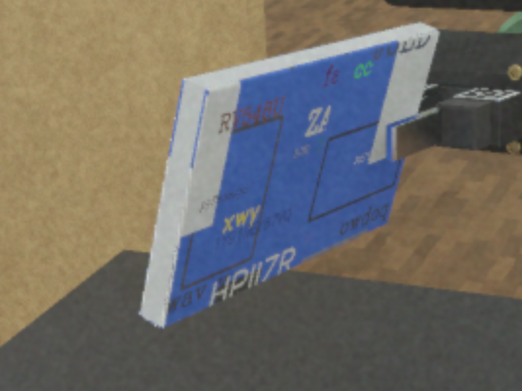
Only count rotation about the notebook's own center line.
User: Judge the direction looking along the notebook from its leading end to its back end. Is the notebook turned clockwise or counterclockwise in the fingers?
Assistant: Clockwise
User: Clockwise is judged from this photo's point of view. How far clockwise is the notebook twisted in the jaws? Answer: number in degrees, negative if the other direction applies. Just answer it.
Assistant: 16.8
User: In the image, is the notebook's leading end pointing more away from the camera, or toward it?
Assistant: Toward
